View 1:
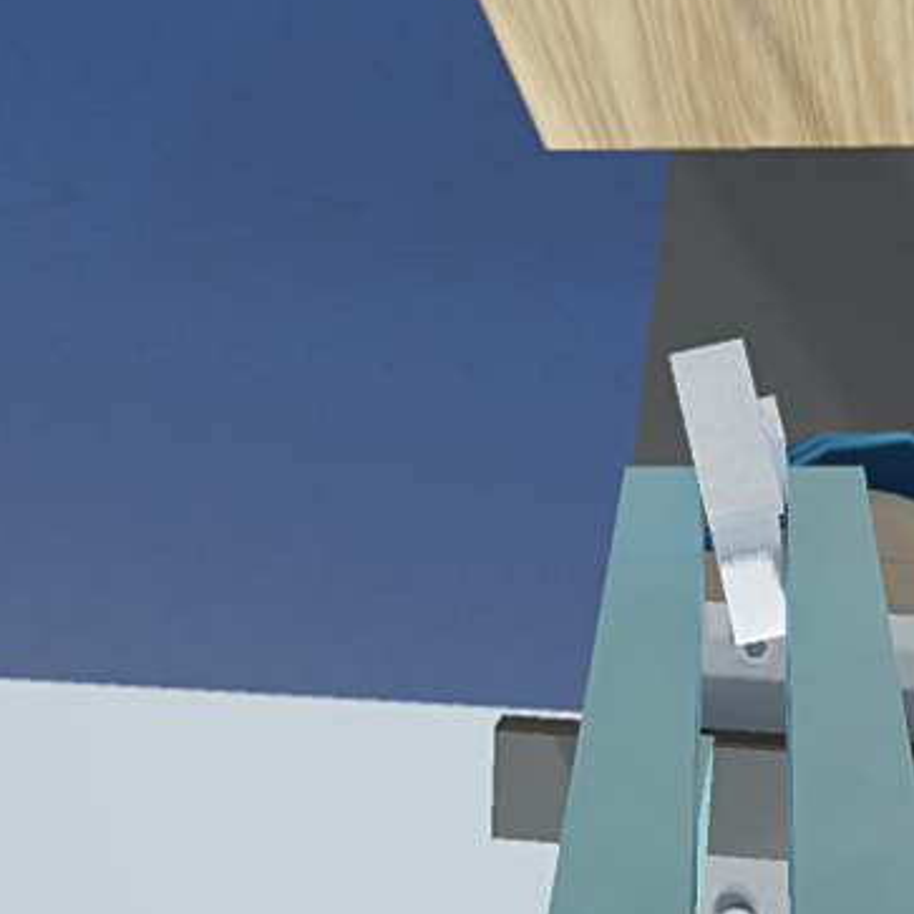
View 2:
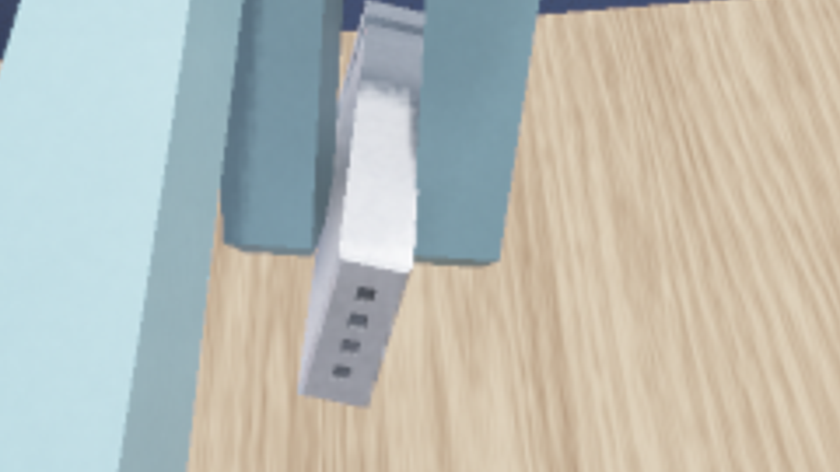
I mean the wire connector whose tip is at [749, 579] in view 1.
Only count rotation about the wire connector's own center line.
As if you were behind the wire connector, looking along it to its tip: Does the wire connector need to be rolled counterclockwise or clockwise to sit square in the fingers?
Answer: Clockwise
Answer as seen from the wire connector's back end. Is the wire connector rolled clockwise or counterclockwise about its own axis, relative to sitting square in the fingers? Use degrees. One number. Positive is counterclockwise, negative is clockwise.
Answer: 13
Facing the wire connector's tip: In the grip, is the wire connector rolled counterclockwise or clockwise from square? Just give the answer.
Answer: Clockwise
